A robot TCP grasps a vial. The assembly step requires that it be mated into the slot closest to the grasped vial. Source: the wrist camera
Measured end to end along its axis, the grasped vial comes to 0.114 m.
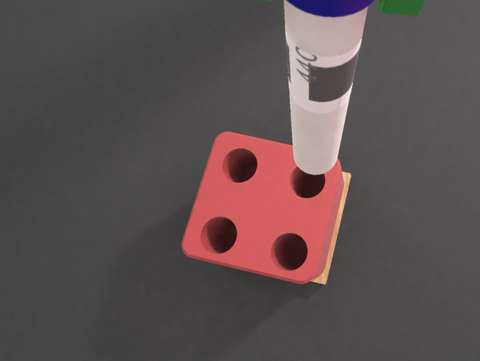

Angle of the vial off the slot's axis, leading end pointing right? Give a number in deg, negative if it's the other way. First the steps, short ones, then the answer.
Leading end at [315, 154]
50 mm back along its center line: [319, 96]
If it were straight, that would be at [299, 117]
The difference has a component of 19.1 px right
At about 3.18 px/mm, that's 19.1 / 3.18 = 6.0 mm
Its rear end leans asin(6.0 / 50) = 7° that way, so its leading end points left
Answer: -7

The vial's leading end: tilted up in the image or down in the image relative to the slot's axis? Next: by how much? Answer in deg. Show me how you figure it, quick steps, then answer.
Leading end at [315, 154]
50 mm back along its center line: [319, 96]
If it were straight, that would be at [299, 117]
The difference has a component of 22.2 px up in the image
At about 3.02 px/mm, that's 22.2 / 3.02 = 7.4 mm
Its rear end leans asin(7.4 / 50) = 9° that way, so its leading end points down in the image
Answer: 9° down

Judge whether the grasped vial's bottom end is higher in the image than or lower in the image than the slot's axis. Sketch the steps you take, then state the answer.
Leading end at [315, 154], slot at [307, 180]
Gap along the axis ≈ 87.4 mm
Pushed straight in, it lands at [329, 186]
Its miss has a component of 6.0 px down in the image
Scale that way ≈ 1.57 px/mm
Offset = 6.0 / 1.57 = 3.8 mm
Answer: lower

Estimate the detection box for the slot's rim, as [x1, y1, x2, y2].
[289, 163, 325, 198]

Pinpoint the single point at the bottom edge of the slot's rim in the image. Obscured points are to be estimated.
[306, 198]

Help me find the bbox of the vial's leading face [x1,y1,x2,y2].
[295, 136, 335, 173]

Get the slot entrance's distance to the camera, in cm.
26.6 cm
